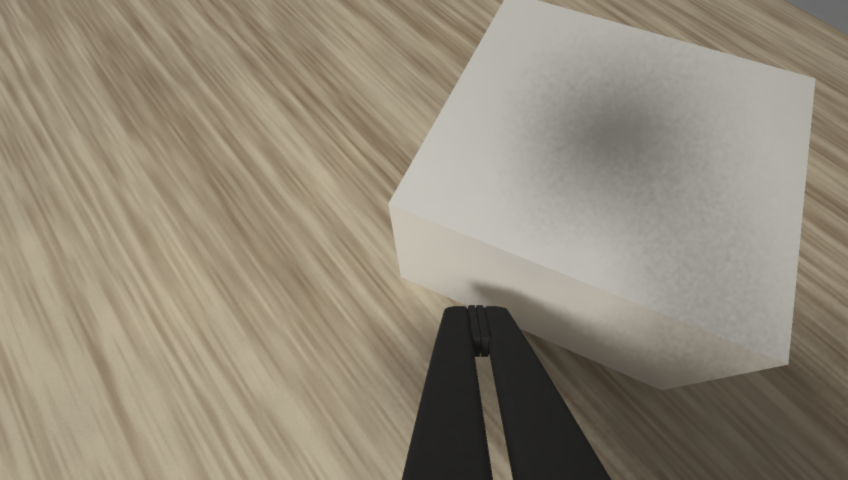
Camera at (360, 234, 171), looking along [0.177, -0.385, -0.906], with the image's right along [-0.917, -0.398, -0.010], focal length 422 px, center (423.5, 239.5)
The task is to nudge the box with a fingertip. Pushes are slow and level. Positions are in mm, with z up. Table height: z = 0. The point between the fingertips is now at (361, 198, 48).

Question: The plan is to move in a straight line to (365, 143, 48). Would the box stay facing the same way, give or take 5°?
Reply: No

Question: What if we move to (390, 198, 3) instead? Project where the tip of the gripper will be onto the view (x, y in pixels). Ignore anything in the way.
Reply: (396, 315)

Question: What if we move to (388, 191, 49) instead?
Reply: (402, 259)

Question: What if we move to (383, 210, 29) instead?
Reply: (394, 335)

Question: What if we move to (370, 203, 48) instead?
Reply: (439, 314)

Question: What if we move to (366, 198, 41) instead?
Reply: (455, 311)

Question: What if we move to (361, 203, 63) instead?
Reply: (474, 315)

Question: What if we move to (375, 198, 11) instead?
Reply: (430, 324)
